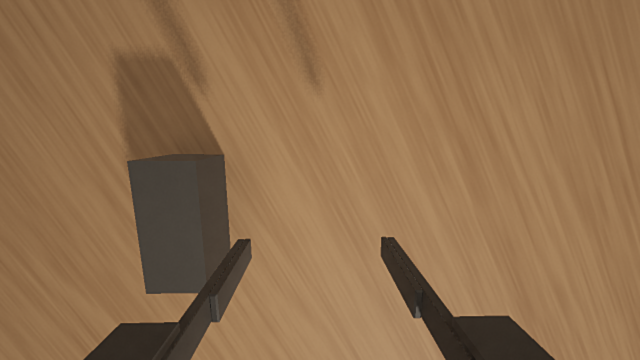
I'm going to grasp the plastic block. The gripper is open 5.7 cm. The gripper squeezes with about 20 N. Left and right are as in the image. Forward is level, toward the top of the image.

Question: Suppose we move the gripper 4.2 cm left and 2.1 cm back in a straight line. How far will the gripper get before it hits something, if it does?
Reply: All the way
